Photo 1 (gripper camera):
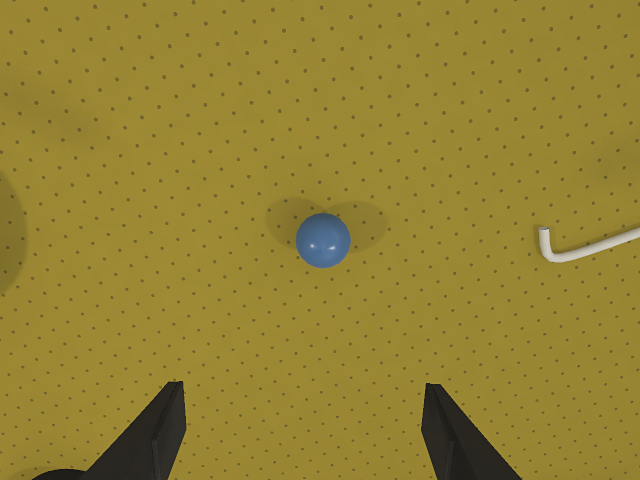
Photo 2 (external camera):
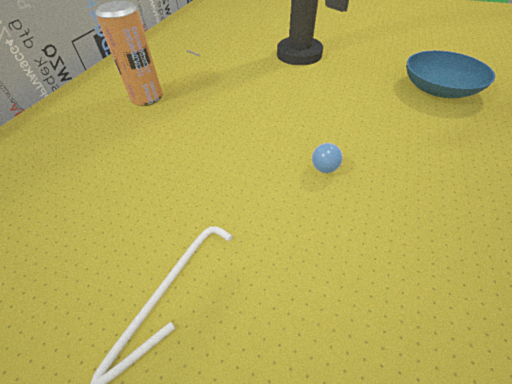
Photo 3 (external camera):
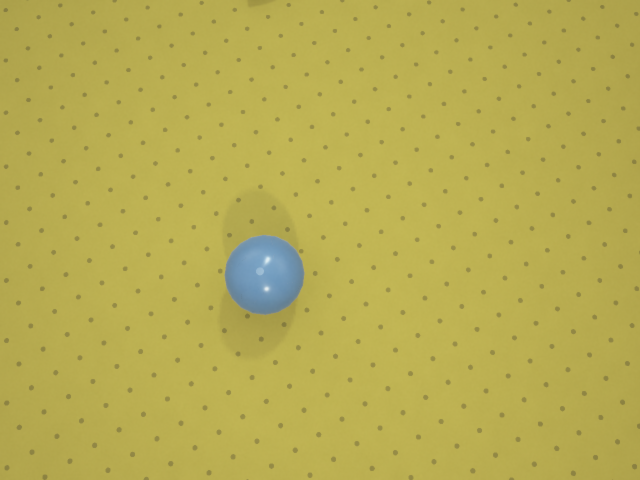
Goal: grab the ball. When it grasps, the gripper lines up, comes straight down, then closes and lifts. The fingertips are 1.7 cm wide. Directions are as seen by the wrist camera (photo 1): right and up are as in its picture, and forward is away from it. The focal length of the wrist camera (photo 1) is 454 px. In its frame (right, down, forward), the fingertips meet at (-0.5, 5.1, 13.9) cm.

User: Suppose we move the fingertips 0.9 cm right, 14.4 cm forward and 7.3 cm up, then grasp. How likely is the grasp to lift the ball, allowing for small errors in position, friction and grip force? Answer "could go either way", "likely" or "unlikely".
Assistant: unlikely

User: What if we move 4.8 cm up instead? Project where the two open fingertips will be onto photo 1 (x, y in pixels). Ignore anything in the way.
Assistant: (185, 248) and (423, 252)

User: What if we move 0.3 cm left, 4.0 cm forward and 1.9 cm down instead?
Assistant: (207, 416) and (391, 417)
